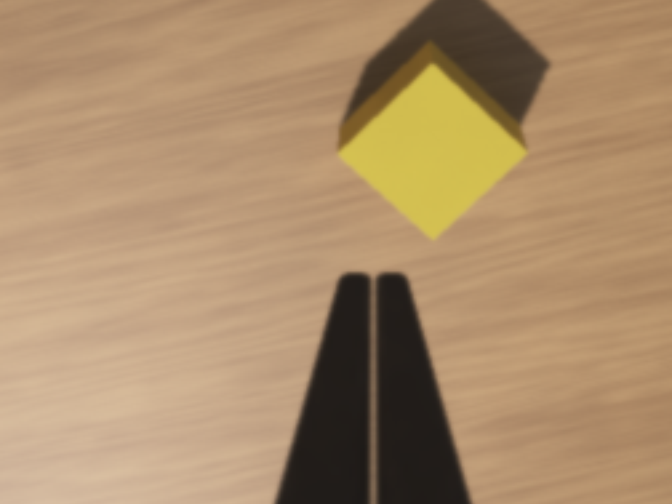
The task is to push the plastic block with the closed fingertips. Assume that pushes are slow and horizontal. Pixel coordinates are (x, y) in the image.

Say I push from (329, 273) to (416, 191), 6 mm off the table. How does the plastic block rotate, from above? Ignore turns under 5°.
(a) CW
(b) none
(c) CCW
c
